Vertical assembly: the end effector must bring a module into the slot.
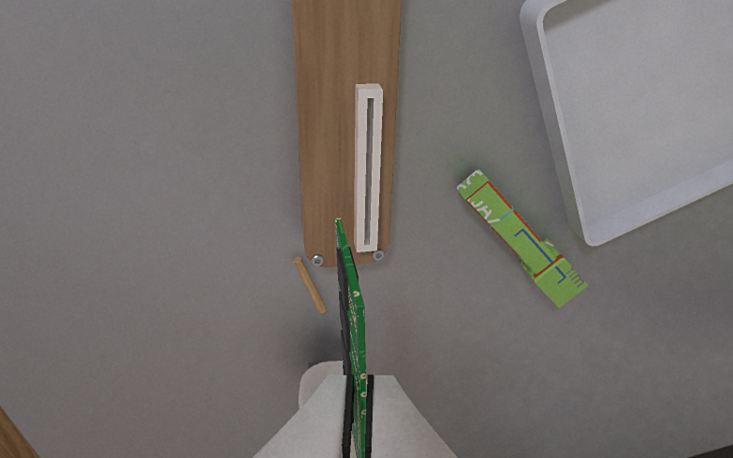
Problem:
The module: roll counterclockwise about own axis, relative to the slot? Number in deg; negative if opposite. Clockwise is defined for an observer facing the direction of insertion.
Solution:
+2
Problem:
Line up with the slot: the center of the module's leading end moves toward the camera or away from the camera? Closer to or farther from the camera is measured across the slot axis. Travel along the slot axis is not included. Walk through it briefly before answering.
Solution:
Leading end at (342, 312), slot at (368, 177)
Gap along the axis ≈ 69.8 mm
Pushed straight in, it lands at (318, 201)
Its miss has a component of 8.8 px away from the camera
Scale that way ≈ 2.11 px/mm
Offset = 8.8 / 2.11 = 4.2 mm
Final answer: toward
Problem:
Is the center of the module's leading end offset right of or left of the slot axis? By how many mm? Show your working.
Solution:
Leading end at (342, 312), slot at (368, 177)
Gap along the axis ≈ 69.8 mm
Pushed straight in, it lands at (318, 201)
Its miss has a component of 54.9 px left
Scale that way ≈ 2.41 px/mm
Offset = 54.9 / 2.41 = 22.8 mm
Final answer: 22.8 mm left
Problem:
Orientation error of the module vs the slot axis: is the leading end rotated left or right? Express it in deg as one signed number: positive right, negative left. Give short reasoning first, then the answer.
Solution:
Leading end at (342, 312)
30 mm back along its center line: (359, 390)
If it were straight, that would be at (359, 390)
The difference has a component of 0.0 px right
At about 3.98 px/mm, that's 0.0 / 3.98 = 0.0 mm
Its tail end leans asin(0.0 / 30) = 0° that way
Final answer: 0
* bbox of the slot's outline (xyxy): [364, 99, 373, 244]
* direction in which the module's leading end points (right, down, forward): [-0.21, -0.49, 0.85]
